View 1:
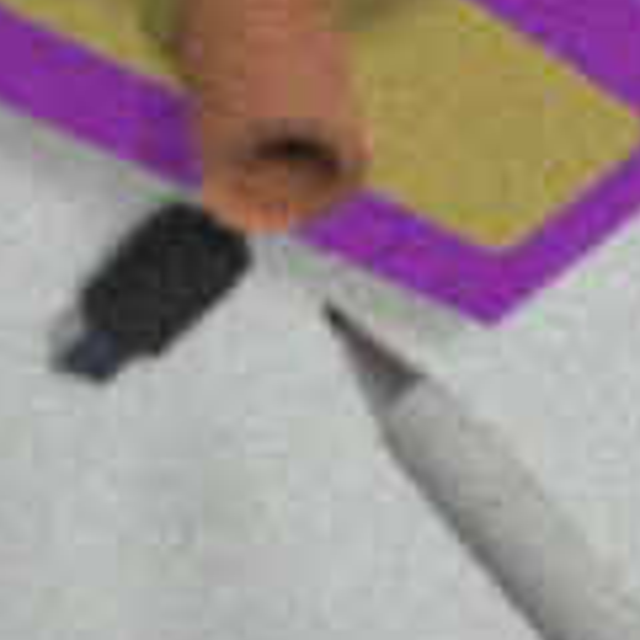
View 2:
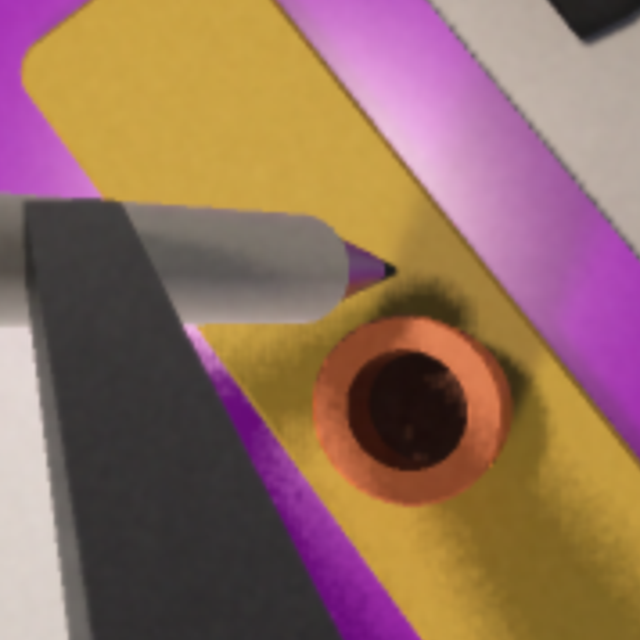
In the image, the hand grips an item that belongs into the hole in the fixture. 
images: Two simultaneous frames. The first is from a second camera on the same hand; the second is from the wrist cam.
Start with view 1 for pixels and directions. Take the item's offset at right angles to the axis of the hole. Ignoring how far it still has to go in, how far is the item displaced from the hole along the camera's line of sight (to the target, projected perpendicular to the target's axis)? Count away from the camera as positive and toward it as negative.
+14.4 mm
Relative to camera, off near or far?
Far
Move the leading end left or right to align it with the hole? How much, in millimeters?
1.1 mm left
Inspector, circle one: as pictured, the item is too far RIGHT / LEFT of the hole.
Right
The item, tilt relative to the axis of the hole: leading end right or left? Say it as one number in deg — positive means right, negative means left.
-20
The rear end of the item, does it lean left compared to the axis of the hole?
no
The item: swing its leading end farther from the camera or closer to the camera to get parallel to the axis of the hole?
closer
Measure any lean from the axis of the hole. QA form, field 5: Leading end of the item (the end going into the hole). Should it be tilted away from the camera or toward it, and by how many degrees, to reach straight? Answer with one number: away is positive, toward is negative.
-3°
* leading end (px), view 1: x=324, y=304
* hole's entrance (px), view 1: x=285, y=175
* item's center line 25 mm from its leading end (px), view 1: x=436, y=439
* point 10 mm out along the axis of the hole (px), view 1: x=299, y=239
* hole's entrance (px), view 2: x=406, y=409
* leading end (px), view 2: x=393, y=270
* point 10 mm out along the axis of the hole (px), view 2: x=398, y=411
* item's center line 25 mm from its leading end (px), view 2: x=281, y=267
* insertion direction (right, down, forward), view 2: [0.30, 0.20, 0.93]
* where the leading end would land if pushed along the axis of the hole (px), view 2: x=399, y=274
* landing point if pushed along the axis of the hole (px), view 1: x=312, y=252
